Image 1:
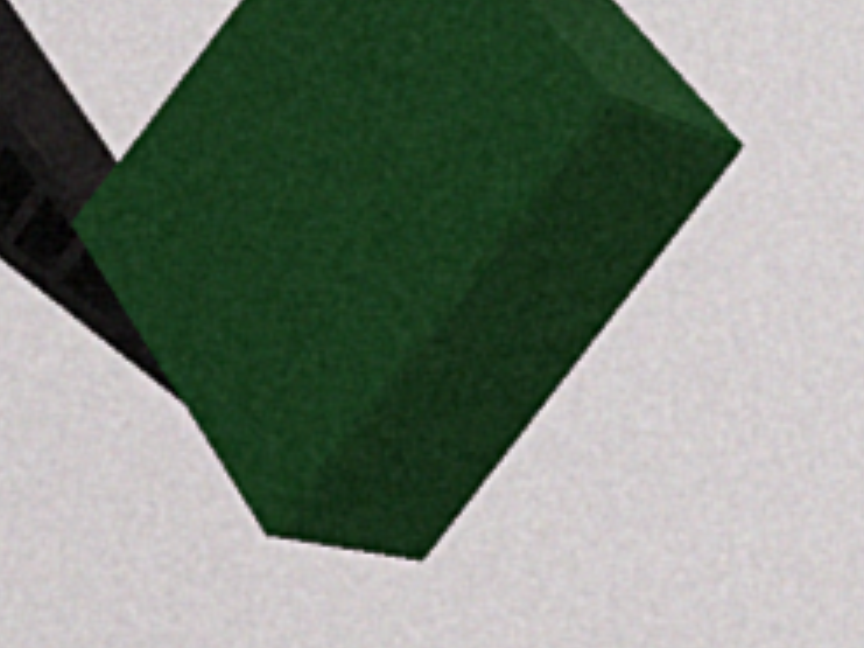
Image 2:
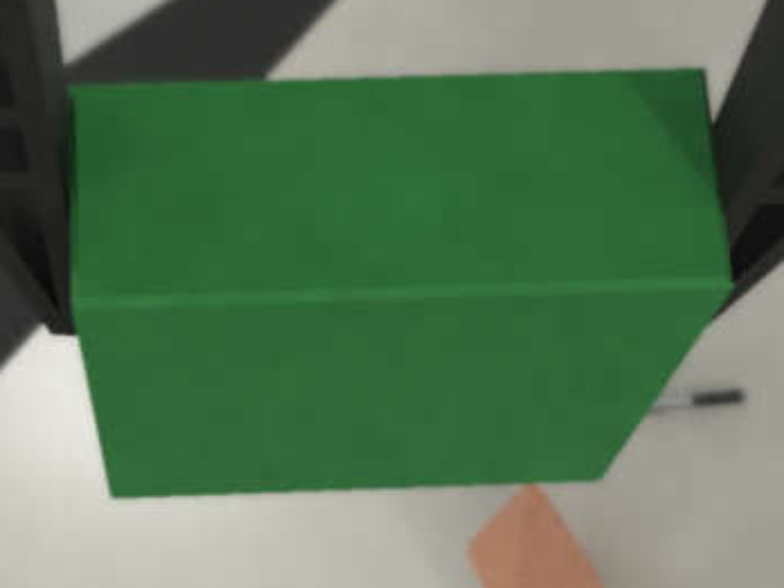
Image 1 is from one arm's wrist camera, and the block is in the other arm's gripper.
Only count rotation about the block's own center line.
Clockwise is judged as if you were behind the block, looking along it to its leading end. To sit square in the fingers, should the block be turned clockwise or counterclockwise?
Clockwise
